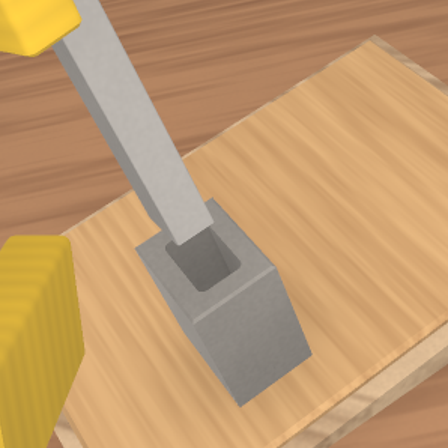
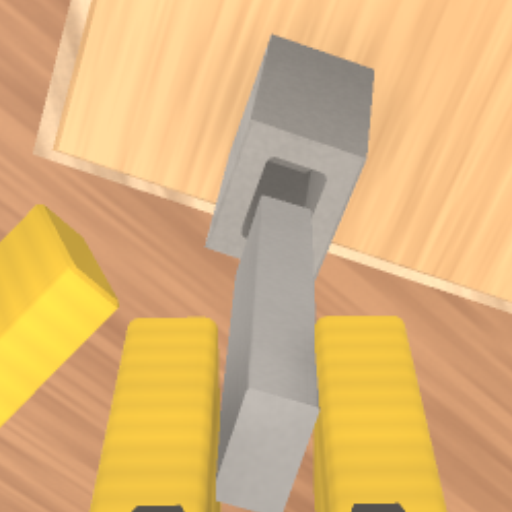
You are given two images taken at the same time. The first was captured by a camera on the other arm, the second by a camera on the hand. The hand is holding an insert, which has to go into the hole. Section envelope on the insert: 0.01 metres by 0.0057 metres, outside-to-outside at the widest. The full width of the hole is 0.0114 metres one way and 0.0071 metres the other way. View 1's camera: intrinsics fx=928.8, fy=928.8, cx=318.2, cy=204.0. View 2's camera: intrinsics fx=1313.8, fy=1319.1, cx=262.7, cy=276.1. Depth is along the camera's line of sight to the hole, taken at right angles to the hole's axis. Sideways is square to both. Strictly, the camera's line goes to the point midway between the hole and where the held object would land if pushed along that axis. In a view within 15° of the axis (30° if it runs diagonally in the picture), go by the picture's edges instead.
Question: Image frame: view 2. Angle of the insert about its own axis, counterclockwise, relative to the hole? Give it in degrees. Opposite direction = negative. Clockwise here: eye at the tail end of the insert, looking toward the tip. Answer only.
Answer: 2

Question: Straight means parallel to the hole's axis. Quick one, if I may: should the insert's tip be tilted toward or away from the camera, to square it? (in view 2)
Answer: Toward

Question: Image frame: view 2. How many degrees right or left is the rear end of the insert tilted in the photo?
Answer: 3° right.

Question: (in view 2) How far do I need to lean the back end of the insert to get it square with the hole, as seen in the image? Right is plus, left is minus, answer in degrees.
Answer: -3°

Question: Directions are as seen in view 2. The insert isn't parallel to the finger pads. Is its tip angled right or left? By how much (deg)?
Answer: 1° right

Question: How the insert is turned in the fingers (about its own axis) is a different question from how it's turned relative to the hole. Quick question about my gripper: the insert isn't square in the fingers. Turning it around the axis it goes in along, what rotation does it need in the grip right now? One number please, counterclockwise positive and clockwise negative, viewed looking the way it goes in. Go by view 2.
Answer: 18°

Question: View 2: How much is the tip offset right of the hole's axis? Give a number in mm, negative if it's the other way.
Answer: -0.3

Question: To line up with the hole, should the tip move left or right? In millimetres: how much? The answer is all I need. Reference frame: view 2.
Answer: 0.3 mm right

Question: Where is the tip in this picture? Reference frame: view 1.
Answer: (181, 219)

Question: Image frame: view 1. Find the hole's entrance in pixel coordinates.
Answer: (202, 255)

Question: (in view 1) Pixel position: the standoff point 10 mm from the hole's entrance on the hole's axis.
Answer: (179, 210)

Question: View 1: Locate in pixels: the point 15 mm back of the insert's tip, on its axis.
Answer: (131, 129)

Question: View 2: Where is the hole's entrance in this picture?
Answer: (283, 206)

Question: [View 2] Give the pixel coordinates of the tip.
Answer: (273, 244)

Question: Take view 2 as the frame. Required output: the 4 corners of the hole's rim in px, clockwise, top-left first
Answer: (268, 154), (329, 175), (296, 255), (238, 236)

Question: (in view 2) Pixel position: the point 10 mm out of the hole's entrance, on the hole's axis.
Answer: (274, 254)

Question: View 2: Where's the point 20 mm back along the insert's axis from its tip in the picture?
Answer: (270, 318)

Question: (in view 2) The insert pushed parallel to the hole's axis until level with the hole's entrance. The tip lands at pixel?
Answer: (280, 204)

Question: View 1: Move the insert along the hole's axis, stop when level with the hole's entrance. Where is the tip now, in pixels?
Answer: (200, 256)
